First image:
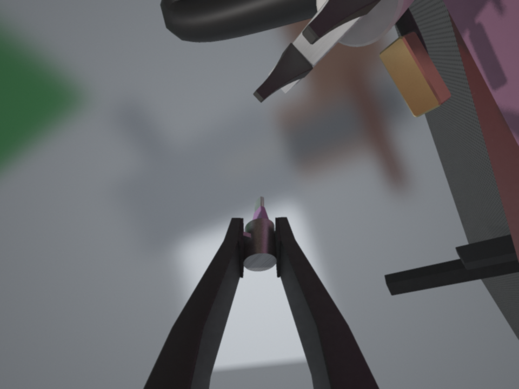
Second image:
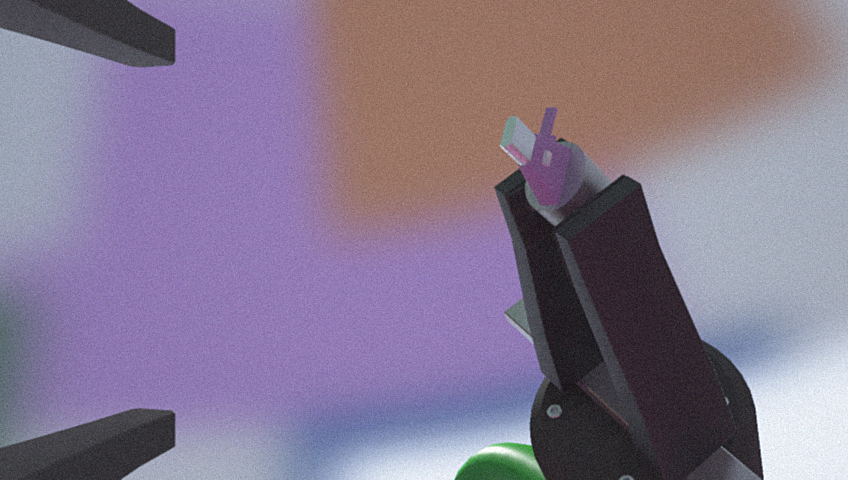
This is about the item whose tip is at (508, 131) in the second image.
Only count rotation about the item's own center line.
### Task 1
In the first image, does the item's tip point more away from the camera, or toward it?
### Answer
away
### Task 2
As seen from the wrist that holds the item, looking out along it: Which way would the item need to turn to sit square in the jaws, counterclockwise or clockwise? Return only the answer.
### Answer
counterclockwise
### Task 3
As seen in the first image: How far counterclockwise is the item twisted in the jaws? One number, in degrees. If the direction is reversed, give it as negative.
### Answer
-31
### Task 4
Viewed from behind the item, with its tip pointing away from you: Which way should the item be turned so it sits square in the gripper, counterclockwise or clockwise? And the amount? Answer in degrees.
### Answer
counterclockwise, 31 deg
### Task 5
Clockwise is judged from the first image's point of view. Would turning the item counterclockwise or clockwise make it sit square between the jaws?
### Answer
counterclockwise
